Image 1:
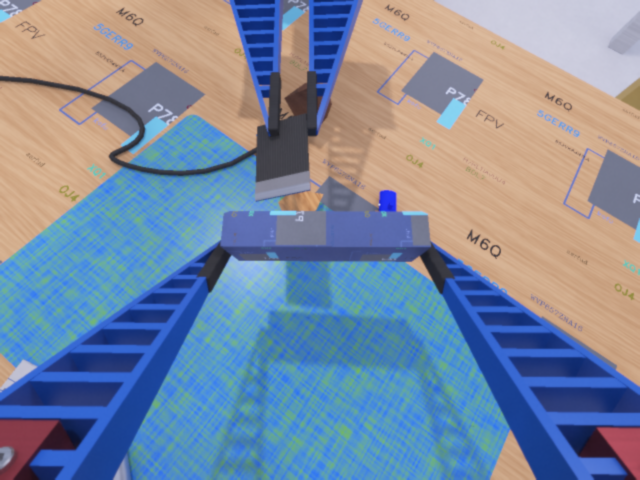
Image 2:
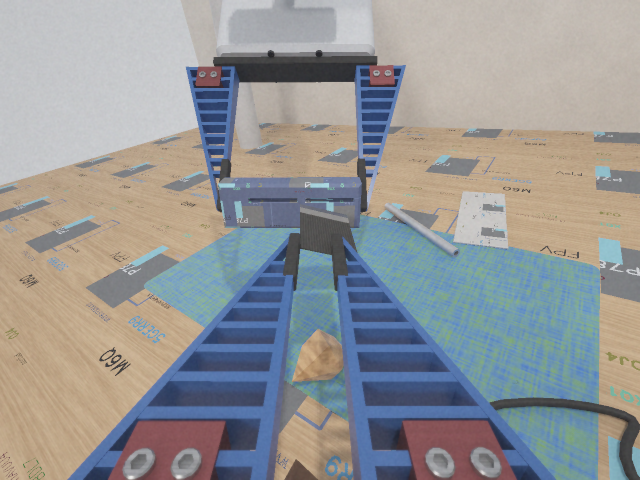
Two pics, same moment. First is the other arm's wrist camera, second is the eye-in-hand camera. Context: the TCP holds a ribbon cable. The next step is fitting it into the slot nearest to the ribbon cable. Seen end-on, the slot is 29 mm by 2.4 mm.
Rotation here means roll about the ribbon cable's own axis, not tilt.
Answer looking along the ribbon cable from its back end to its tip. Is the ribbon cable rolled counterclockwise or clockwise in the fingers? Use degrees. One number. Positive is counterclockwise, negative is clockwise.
-15.1

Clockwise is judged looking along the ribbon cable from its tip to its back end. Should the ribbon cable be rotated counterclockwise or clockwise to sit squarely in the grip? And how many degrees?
15.1 deg clockwise

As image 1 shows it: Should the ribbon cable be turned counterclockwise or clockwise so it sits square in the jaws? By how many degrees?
15.1 deg clockwise

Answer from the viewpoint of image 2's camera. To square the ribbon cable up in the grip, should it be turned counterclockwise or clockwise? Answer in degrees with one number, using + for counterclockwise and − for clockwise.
15.1
